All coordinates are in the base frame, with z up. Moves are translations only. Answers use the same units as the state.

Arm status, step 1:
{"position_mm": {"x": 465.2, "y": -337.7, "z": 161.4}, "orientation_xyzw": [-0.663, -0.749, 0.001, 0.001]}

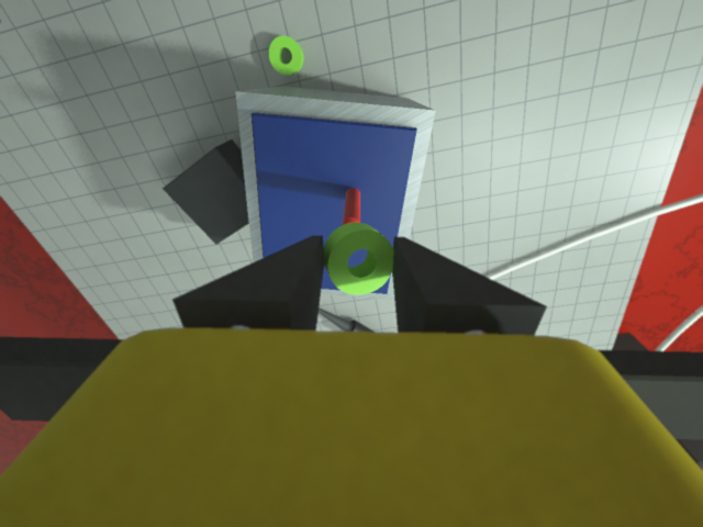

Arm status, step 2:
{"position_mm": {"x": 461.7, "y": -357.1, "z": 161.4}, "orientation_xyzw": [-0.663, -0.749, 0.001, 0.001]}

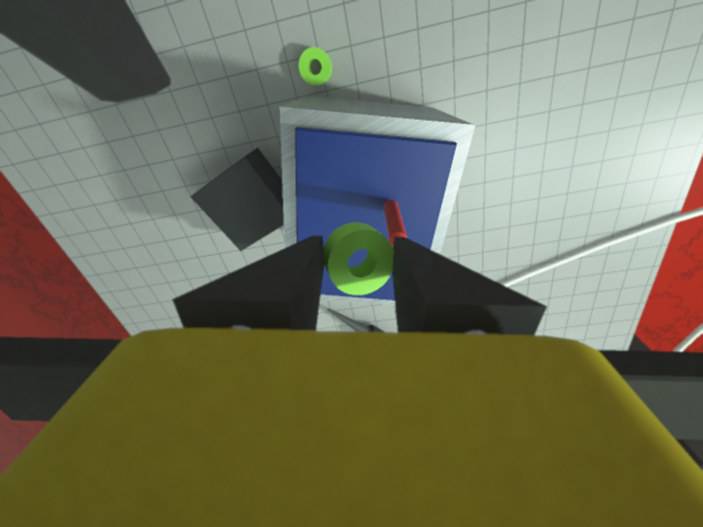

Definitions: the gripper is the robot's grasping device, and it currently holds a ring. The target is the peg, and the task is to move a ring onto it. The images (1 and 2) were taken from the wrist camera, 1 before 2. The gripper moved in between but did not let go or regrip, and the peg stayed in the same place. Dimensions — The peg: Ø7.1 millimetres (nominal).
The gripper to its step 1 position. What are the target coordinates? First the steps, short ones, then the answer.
Now at {"x": 461.7, "y": -357.1, "z": 161.4}
Move by {"x": 3.5, "y": 19.4, "z": 0.0}
x: 461.7 + 3.5 = 465.2
y: -357.1 + 19.4 = -337.7
z: 161.4 + 0.0 = 161.4
Final answer: {"x": 465.2, "y": -337.7, "z": 161.4}
